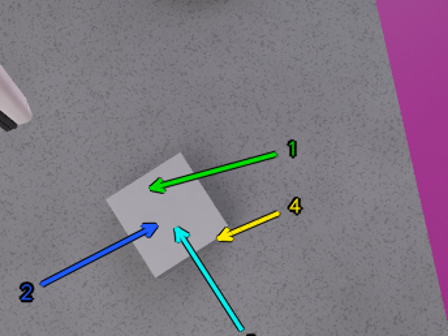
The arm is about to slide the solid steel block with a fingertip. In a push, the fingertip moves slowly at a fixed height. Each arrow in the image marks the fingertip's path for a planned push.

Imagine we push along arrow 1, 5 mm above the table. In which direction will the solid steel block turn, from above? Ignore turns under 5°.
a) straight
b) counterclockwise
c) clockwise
b

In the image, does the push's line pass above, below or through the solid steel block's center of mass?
Above it

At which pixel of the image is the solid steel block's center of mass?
(170, 217)
